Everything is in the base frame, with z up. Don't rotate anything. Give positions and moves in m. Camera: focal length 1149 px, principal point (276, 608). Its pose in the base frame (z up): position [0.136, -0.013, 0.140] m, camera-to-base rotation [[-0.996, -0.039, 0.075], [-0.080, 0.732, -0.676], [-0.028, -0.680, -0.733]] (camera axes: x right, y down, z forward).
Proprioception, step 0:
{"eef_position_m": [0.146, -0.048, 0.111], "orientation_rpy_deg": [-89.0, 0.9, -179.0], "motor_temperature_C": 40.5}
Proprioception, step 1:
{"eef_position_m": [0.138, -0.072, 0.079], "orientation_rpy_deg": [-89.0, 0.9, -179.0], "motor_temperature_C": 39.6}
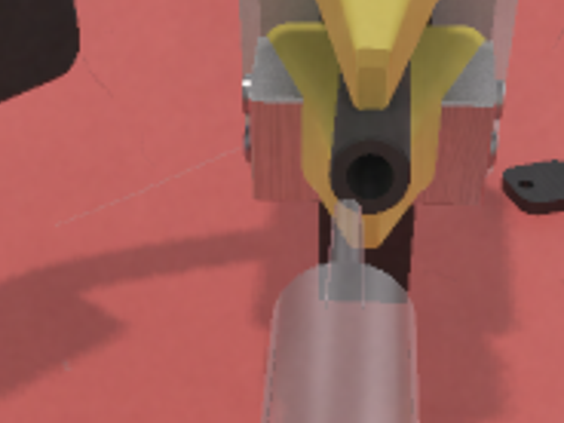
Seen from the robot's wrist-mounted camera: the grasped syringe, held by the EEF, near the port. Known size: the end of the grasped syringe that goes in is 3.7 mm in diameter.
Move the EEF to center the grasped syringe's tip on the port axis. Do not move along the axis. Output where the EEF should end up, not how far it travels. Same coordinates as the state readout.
[0.136, -0.072, 0.074]
